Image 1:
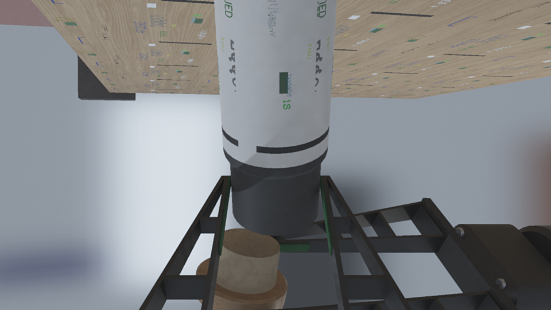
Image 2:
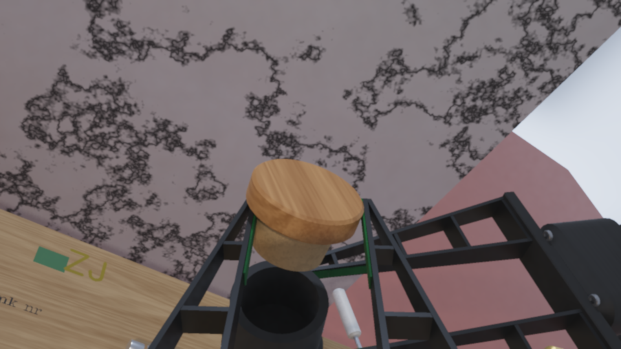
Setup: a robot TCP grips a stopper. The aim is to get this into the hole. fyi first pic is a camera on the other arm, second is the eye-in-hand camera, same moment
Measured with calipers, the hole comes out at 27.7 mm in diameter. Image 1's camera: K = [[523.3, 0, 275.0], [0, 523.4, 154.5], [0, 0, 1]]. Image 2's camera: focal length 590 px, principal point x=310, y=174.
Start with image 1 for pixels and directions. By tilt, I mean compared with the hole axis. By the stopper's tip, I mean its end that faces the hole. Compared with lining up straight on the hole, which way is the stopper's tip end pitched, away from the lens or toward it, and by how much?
Away from the lens, 15°

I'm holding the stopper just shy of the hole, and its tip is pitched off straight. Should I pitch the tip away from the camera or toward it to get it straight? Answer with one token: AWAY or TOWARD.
TOWARD

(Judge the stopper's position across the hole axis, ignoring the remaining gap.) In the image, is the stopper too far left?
Yes

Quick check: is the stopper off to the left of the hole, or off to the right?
It's off to the left.

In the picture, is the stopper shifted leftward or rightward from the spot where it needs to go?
It's shifted leftward.

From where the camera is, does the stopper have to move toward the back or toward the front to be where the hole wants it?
back

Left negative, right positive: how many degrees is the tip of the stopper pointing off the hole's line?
12°
